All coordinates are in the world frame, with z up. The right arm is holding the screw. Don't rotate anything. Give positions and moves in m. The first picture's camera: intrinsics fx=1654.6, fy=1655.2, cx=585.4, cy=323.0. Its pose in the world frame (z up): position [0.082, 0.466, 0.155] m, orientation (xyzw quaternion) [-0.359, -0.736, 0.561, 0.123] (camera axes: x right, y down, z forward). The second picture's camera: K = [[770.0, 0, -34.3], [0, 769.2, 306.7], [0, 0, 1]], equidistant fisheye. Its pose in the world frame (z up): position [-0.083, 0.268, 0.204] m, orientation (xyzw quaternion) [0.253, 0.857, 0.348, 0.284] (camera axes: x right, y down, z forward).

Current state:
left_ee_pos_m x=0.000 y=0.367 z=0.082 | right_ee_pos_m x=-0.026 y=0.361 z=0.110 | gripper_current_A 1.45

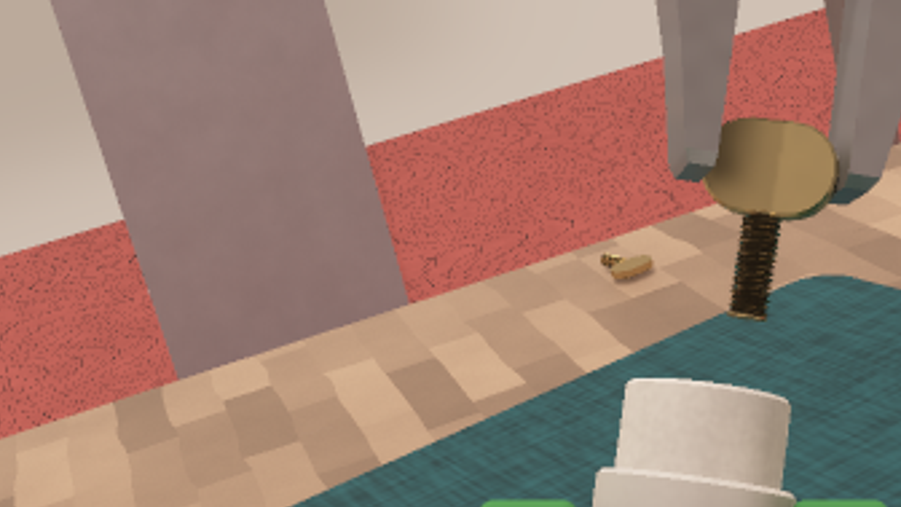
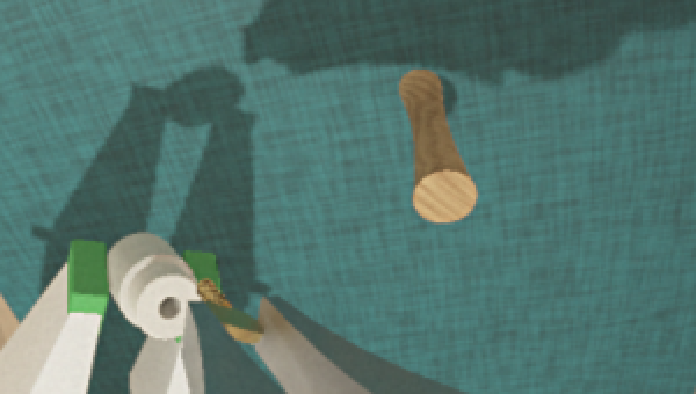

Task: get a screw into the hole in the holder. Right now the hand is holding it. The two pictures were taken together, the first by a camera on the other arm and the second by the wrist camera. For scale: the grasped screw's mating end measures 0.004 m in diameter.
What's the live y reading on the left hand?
0.367

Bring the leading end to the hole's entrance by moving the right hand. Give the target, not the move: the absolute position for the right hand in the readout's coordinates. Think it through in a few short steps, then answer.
Now at x=-0.026 y=0.361 z=0.110
Move by x=0.011 y=0.005 z=-0.002
x: -0.026 + 0.011 = -0.015
y: 0.361 + 0.005 = 0.366
z: 0.110 - 0.002 = 0.108
Final answer: x=-0.015 y=0.366 z=0.108

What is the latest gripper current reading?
1.45 A
